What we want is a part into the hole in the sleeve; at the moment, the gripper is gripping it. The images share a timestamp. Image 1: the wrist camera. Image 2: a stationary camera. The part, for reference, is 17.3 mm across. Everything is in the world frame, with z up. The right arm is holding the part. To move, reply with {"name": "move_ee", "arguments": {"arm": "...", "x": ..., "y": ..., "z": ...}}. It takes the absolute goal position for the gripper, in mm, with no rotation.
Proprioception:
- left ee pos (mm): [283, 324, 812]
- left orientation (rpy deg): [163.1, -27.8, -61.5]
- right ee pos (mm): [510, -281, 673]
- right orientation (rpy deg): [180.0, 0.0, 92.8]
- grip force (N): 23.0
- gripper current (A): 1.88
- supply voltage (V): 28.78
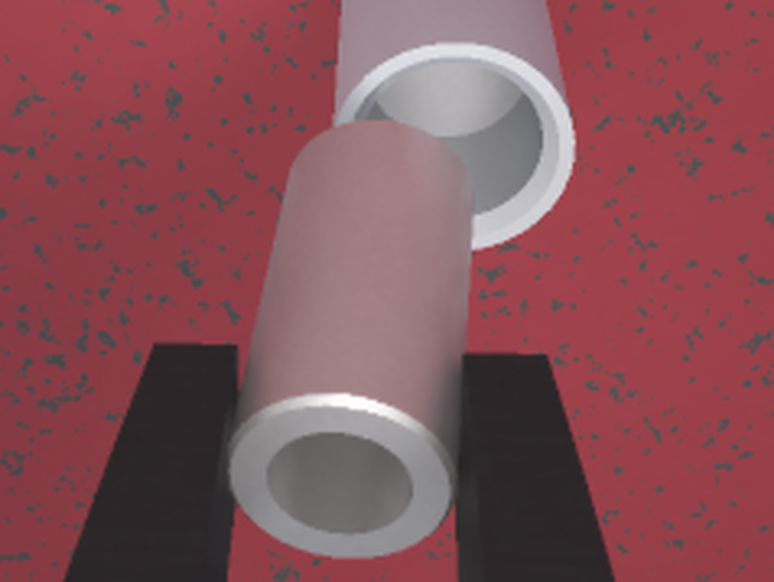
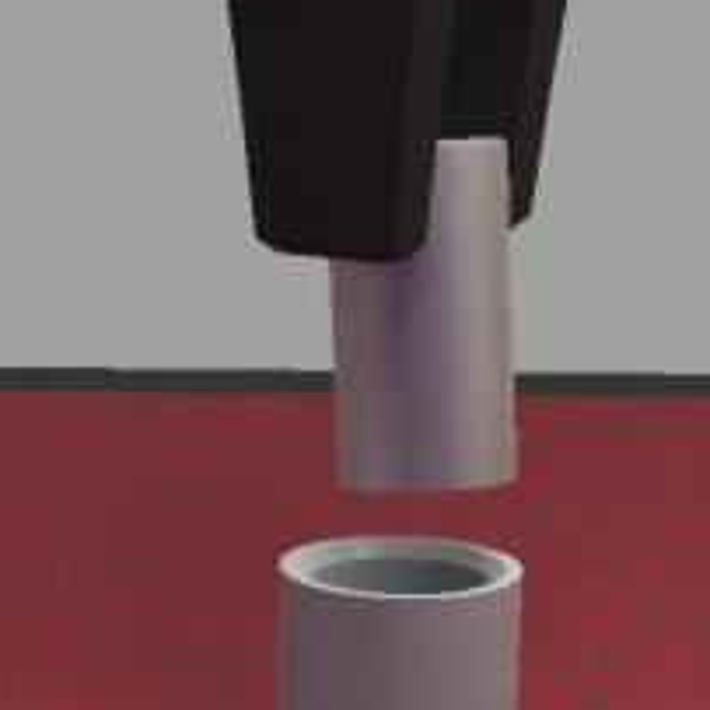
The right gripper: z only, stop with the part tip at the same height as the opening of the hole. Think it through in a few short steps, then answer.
Now at [510, -281, 673]
Move by [0, 0, -7]
x: 510 + 0 = 510
y: -281 + 0 = -281
z: 673 - 7 = 666
Final answer: {"name": "move_ee", "arguments": {"arm": "right", "x": 510, "y": -281, "z": 666}}
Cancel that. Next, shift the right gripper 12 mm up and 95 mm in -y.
{"name": "move_ee", "arguments": {"arm": "right", "x": 510, "y": -376, "z": 685}}
